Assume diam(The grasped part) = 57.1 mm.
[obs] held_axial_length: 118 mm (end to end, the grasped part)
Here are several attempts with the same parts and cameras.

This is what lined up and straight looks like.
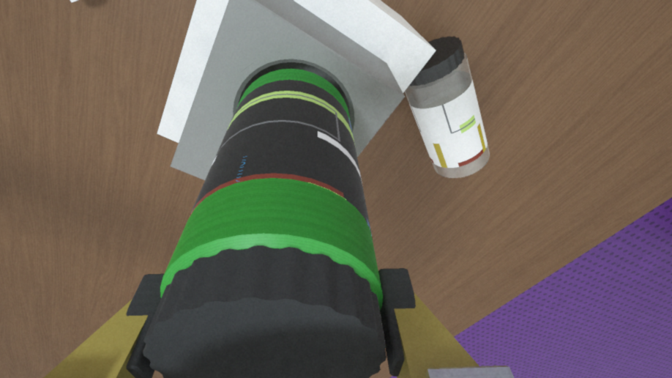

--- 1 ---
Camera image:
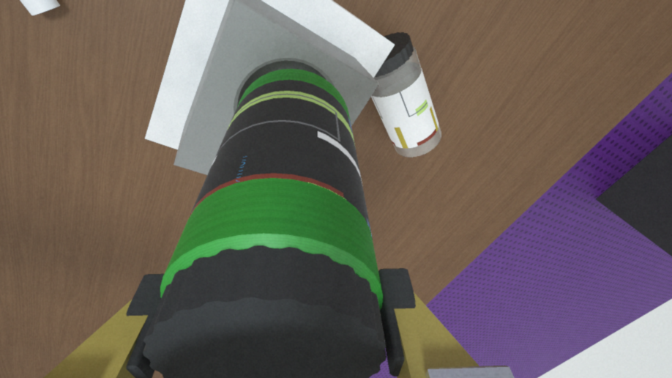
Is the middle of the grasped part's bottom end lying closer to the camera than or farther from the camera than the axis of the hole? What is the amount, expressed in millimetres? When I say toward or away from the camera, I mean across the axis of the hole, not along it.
6.8 mm closer

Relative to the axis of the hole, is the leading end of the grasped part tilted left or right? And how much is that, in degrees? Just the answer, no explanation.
10 deg right

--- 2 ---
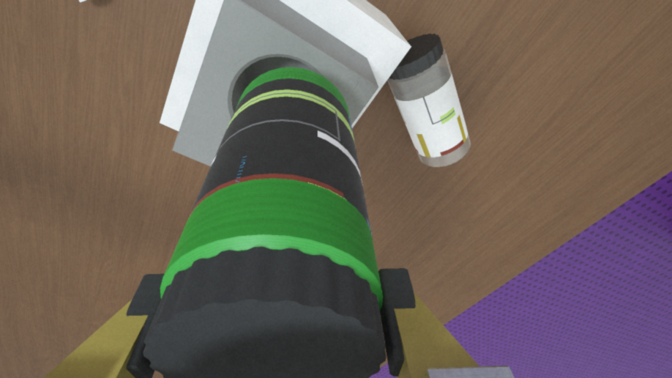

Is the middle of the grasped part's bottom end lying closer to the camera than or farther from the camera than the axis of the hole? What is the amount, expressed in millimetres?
7.3 mm closer

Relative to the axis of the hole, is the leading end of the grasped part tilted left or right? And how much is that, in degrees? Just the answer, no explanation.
0 deg

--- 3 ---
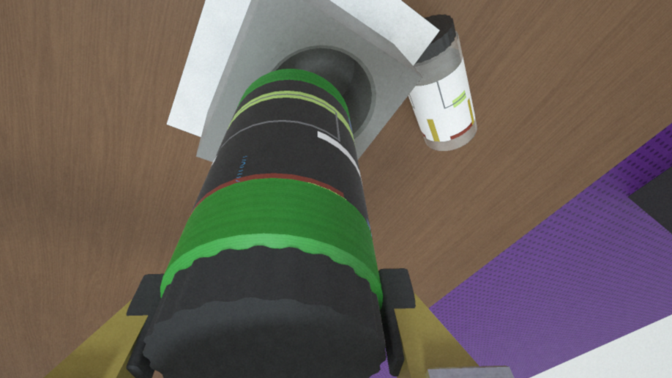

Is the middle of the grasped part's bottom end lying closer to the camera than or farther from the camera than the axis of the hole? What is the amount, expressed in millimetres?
0.2 mm farther

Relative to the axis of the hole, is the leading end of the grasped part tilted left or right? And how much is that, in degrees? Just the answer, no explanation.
6 deg right

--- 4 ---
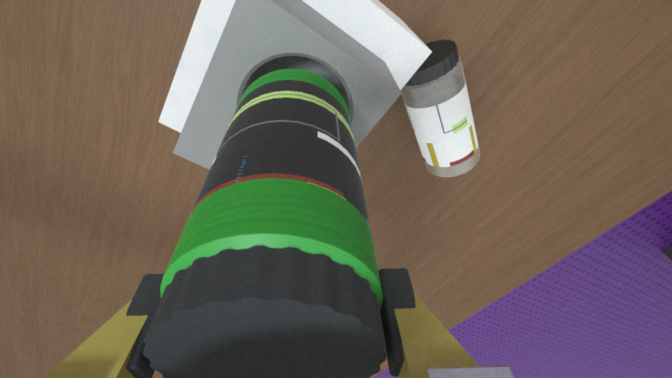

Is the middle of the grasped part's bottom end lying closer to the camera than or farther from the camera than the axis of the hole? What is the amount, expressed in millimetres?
0.3 mm farther

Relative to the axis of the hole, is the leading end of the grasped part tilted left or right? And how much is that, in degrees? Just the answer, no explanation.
0 deg

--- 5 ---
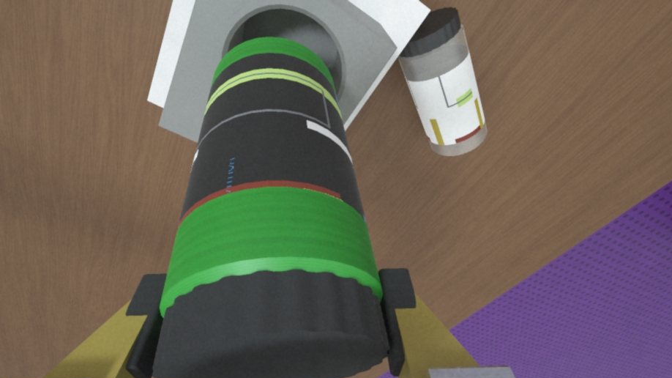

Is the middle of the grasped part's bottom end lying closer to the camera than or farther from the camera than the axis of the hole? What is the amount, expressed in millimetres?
5.3 mm farther

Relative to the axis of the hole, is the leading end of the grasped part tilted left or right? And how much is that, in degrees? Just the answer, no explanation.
7 deg left

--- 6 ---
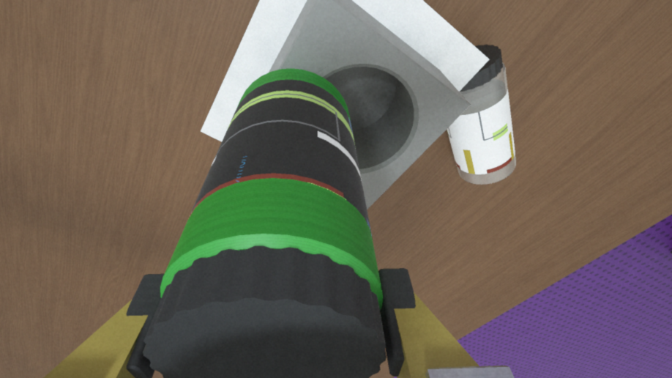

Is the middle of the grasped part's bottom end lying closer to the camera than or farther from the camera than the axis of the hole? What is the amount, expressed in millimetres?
3.5 mm closer

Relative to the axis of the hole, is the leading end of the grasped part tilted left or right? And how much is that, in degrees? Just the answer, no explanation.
0 deg
